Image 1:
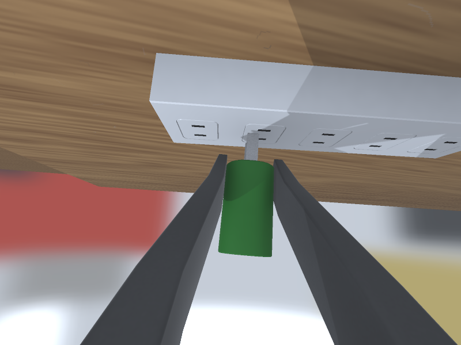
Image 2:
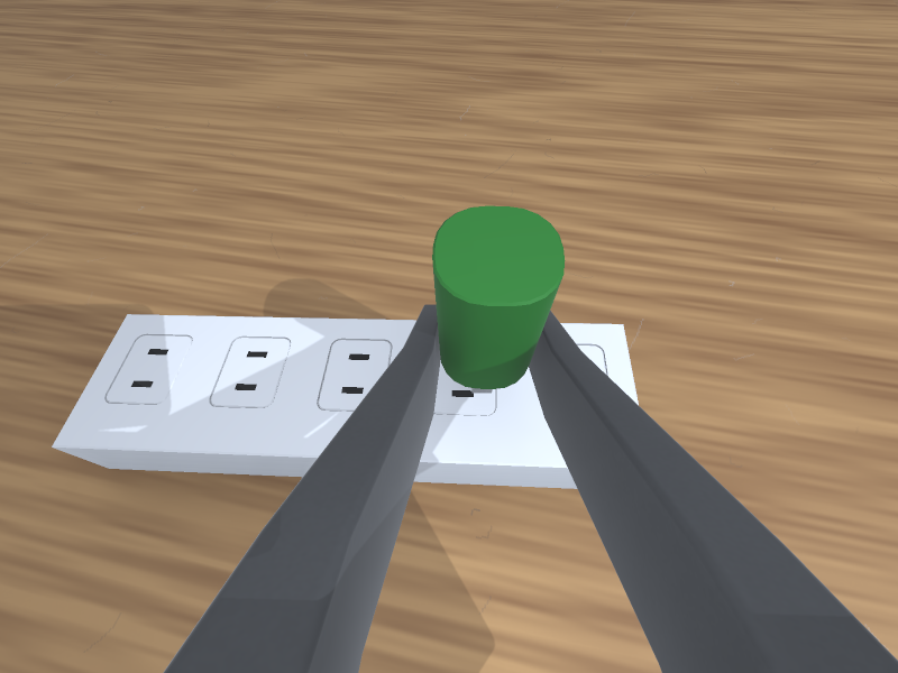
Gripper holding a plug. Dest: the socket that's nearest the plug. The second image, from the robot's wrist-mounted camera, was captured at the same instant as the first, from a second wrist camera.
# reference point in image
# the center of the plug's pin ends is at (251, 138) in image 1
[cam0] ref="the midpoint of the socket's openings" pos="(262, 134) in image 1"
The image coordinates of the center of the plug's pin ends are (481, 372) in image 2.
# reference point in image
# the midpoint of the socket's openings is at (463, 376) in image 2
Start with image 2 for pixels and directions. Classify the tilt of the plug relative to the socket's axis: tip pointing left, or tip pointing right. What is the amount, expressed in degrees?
left, 2 deg
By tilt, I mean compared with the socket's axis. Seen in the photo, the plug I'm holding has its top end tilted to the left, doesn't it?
No
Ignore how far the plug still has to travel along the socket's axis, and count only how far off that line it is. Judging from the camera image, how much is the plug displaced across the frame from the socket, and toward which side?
6 mm toward the right
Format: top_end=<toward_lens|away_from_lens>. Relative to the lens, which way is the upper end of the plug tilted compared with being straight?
top_end=toward_lens
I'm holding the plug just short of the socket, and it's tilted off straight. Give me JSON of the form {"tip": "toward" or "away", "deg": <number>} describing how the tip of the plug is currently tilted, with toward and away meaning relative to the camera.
{"tip": "away", "deg": 5}
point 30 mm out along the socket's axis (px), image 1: (261, 185)
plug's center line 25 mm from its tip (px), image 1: (249, 179)
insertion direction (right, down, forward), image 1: [0.04, -0.97, 0.23]
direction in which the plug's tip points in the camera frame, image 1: [0.08, -0.95, 0.32]
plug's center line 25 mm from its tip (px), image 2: (486, 338)
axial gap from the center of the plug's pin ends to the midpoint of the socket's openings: 0.3 cm
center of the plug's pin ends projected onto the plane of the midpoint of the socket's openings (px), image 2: (481, 376)
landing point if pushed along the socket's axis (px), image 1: (251, 134)
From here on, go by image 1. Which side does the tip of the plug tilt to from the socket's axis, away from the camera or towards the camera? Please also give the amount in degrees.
away, 5 deg
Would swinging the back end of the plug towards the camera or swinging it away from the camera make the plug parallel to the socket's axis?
away
